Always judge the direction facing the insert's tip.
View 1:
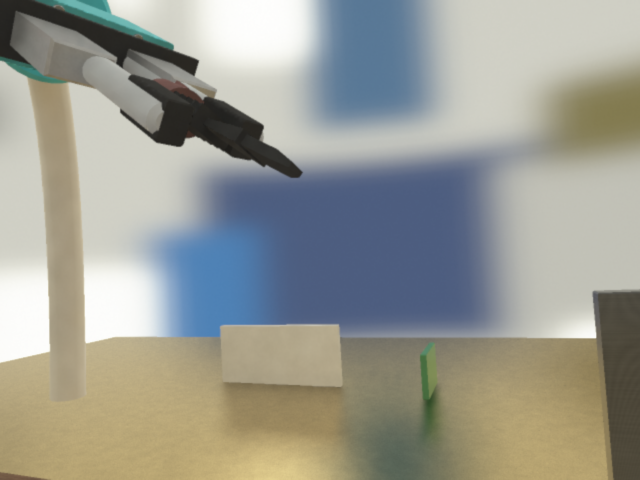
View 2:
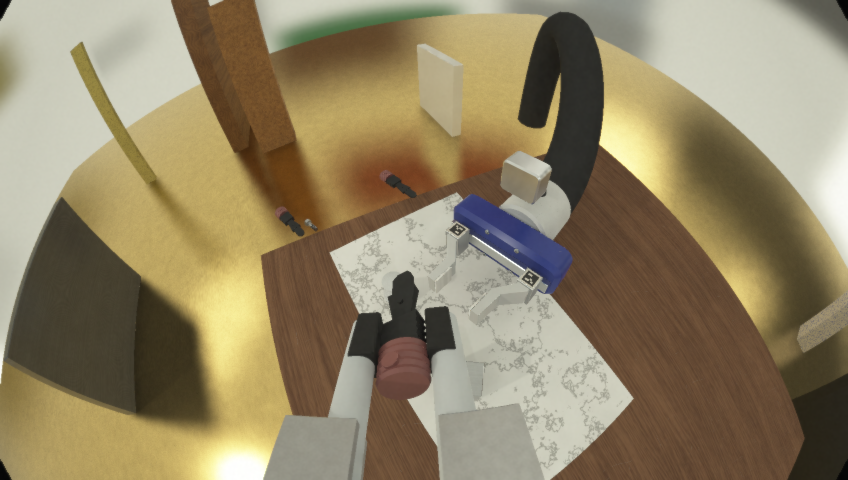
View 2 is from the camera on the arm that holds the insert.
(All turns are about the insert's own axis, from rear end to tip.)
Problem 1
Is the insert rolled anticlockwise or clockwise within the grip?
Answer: Clockwise
